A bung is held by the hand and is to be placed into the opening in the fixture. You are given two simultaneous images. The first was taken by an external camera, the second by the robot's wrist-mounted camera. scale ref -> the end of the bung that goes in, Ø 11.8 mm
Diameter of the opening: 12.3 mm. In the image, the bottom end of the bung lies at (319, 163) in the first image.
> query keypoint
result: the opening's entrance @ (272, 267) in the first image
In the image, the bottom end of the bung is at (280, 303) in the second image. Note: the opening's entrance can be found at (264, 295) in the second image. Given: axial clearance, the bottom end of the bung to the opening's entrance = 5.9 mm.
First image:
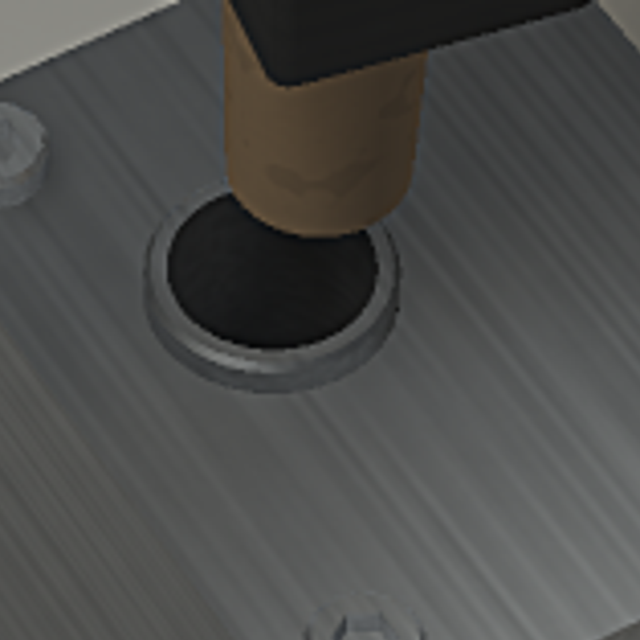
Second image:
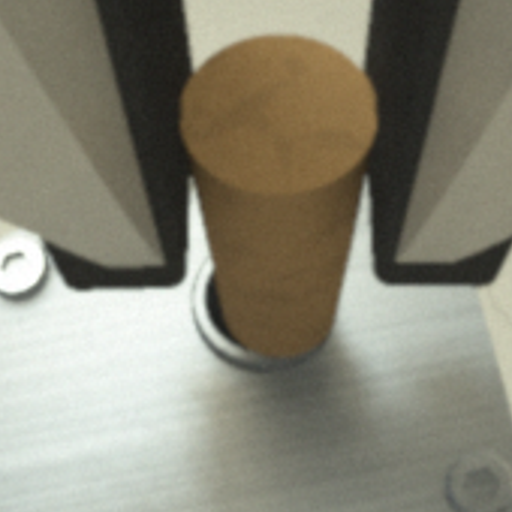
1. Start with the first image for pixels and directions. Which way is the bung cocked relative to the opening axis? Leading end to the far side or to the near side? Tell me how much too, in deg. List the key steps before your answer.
Leading end at (319, 163)
10 mm back along its center line: (325, 43)
If it were straight, that would be at (325, 43)
The difference has a component of 0.0 px to the near side
At about 13.51 px/mm, that's 0.0 / 13.51 = 0.0 mm
Its top leans asin(0.0 / 10) = 0° that way
Final answer: 0 degrees

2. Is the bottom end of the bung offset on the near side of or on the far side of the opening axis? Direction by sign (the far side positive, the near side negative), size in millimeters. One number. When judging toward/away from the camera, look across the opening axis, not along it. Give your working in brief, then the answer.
The first image: leading end at (319, 163), opening at (272, 267)
The second image: leading end at (280, 303), opening at (264, 295)
Let g be the gap along the axis, d the offset away from the first image's camera, and s the offset to the right in the first image
s ≈ 2.4 mm
In the first image it looks 5.9 mm out along the axis: 0.65 g + 0.76 d = 5.9
In the second image it looks 1.5 mm across the axis (right is positive): 0.9 d - 0.43 s = 1.5
Solving: g = 5.8 mm, d = 2.8 mm
Final answer: +2.8

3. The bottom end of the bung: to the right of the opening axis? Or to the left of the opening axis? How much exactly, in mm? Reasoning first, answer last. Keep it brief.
Leading end at (319, 163), opening at (272, 267)
Gap along the axis ≈ 5.9 mm
Pushed straight in, it lands at (315, 231)
Its miss has a component of 42.0 px right
Scale that way ≈ 17.2 px/mm
Offset = 42.0 / 17.2 = 2.4 mm
Final answer: 2.4 mm right
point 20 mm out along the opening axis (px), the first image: (282, 27)
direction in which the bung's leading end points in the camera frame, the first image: [0.02, 0.53, 0.85]
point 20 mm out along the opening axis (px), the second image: (259, 199)
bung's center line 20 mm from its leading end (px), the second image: (279, 200)
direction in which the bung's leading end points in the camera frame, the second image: [-0.02, 0.27, 0.96]
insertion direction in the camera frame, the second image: [-0.02, 0.27, 0.96]
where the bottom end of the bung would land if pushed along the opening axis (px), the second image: (280, 326)
